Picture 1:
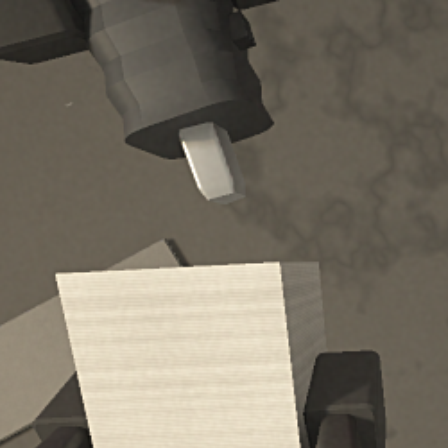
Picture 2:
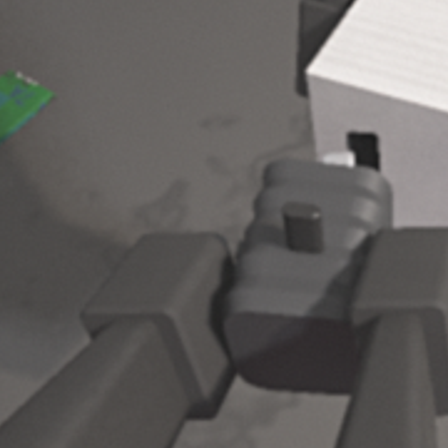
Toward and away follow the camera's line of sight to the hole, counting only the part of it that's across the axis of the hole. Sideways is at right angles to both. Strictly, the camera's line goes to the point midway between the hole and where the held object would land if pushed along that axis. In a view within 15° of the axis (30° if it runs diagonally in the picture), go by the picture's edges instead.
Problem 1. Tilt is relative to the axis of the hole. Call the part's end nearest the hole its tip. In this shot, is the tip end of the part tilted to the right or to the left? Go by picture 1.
It's tilted to the right.
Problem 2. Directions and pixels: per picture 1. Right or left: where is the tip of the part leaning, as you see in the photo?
right
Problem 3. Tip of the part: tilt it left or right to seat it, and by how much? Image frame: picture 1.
Left by 13°
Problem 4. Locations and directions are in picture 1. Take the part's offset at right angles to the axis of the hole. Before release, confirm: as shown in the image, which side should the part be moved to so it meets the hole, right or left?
Right
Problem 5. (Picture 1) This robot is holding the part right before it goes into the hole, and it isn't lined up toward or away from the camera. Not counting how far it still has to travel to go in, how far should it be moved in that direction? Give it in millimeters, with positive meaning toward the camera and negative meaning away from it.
-3.9 mm
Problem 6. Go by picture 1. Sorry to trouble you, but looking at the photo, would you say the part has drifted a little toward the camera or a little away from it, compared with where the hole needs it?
toward
